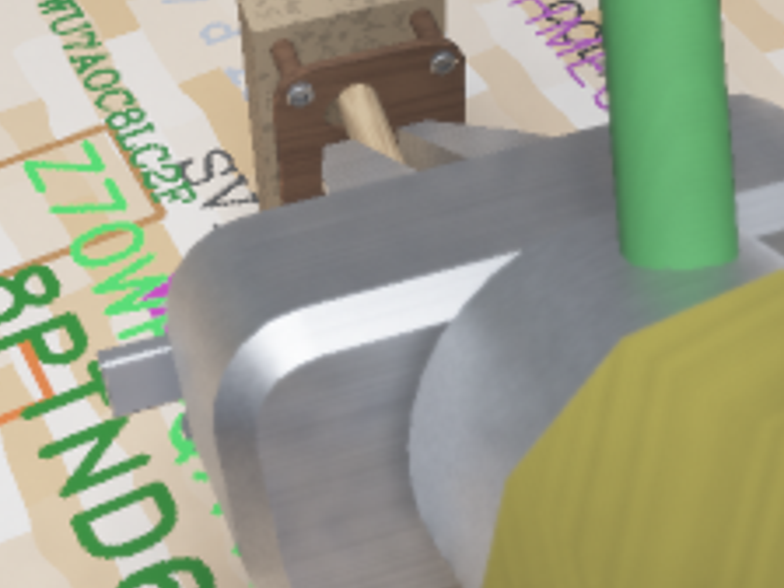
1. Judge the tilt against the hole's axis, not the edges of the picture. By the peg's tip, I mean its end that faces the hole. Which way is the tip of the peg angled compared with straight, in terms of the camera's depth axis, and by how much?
Away from the camera, 5.8°
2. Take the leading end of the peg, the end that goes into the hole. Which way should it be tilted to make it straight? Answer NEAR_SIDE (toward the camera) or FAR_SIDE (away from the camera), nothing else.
NEAR_SIDE
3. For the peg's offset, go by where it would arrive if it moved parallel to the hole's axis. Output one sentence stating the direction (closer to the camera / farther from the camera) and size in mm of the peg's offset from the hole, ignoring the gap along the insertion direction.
The peg is 5 mm closer to the camera.
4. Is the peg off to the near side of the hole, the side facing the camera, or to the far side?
near
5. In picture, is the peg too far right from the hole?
Yes
